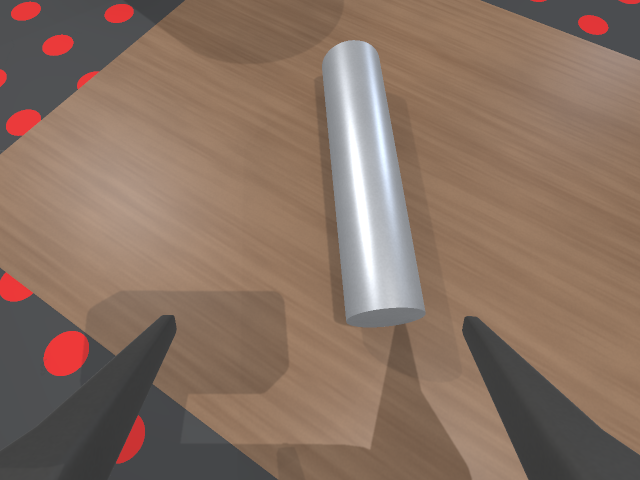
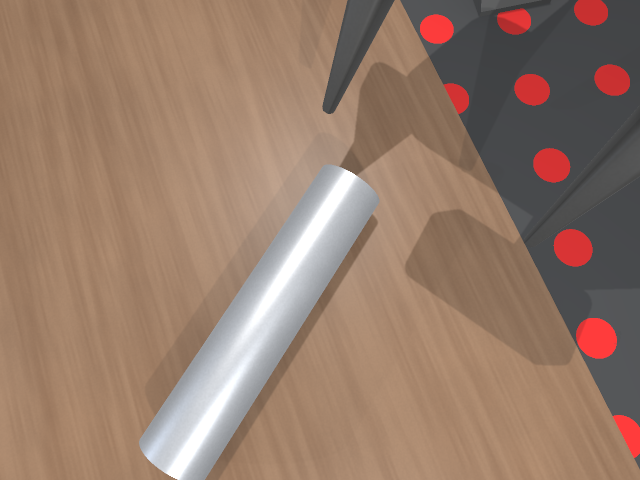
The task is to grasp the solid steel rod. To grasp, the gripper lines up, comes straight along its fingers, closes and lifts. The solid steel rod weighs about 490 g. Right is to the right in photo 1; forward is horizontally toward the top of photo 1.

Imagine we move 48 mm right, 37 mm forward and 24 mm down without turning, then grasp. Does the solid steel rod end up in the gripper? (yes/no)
no

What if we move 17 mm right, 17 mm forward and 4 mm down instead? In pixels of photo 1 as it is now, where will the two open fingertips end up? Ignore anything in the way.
[247, 266] and [506, 267]

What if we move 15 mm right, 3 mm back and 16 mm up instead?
[219, 318] and [557, 319]

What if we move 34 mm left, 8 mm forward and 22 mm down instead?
[94, 312] and [329, 313]

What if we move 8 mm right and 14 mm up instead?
[192, 308] and [521, 309]
